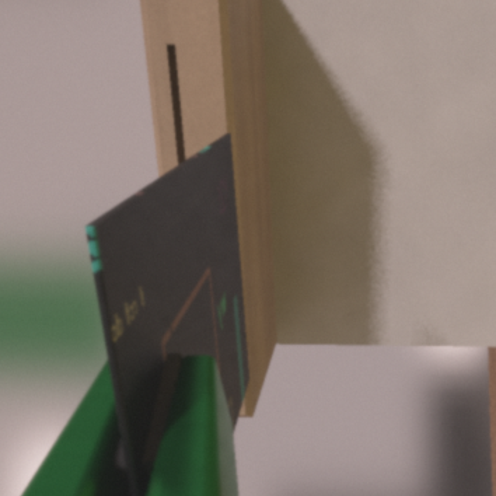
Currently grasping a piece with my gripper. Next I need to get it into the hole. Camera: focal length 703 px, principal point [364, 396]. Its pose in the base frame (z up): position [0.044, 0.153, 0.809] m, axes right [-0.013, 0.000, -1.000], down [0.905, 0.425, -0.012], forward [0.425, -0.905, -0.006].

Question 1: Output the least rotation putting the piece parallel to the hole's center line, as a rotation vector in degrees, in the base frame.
[2, 0, 1]

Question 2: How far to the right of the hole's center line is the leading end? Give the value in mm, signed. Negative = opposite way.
15

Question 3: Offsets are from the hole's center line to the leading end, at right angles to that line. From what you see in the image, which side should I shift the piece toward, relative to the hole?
The left

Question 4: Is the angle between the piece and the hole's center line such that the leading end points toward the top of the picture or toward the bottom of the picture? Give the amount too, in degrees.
up, 1°

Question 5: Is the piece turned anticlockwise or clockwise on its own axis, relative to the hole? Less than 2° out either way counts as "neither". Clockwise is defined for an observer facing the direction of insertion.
neither

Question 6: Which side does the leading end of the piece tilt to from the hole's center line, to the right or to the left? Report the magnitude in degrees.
left, 1°

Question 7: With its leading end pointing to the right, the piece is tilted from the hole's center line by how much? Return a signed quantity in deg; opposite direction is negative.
-1

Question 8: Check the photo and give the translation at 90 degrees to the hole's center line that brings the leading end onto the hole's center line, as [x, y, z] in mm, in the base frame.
[-15.8, 0.0, 15.5]

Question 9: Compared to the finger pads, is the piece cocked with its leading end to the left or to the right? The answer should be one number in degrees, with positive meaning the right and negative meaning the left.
-2

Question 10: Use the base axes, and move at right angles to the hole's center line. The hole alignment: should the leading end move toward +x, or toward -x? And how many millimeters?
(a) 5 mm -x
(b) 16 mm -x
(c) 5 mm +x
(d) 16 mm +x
b

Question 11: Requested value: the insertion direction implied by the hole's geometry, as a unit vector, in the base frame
[0.00, -1.00, 0.00]

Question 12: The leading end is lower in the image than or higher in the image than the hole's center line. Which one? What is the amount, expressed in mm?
lower, 16 mm

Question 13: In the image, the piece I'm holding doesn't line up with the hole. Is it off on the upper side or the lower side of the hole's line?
lower

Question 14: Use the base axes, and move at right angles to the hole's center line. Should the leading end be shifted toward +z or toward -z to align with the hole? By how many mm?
+z, 15 mm

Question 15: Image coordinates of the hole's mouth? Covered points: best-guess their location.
[183, 175]

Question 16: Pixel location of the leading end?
[239, 265]

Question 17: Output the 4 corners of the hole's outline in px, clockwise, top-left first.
[166, 46], [175, 46], [197, 287], [189, 287]

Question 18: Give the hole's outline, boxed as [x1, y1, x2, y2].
[166, 46, 197, 287]

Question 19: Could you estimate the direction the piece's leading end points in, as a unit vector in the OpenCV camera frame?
[-0.03, -0.44, 0.90]

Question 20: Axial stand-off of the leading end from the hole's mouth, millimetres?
21 mm

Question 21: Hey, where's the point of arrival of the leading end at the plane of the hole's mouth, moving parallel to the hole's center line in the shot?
[252, 243]

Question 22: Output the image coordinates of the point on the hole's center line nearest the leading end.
[159, 189]

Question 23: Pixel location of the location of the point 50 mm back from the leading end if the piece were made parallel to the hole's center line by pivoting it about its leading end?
[186, 348]

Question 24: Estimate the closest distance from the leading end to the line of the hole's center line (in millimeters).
22 mm
